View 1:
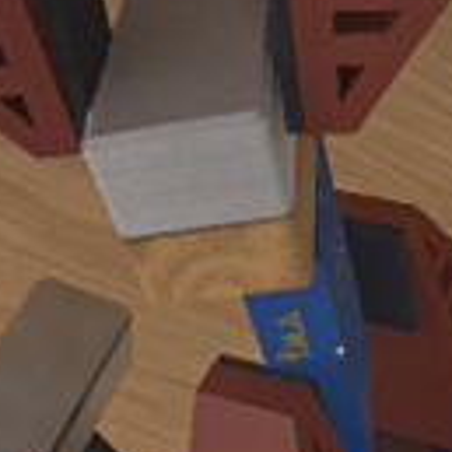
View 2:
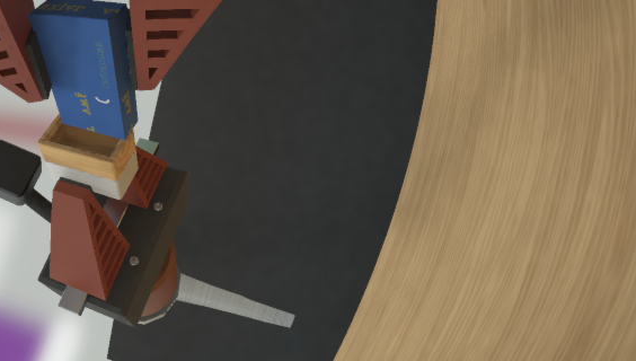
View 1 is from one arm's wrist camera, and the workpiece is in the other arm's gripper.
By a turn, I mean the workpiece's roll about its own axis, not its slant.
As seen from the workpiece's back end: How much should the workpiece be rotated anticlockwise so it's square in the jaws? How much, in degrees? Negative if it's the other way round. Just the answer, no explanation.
+26

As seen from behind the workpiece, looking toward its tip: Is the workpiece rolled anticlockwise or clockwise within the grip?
Clockwise

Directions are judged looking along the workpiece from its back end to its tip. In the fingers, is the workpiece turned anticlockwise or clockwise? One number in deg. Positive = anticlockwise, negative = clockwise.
-26

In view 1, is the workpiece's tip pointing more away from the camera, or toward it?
Toward
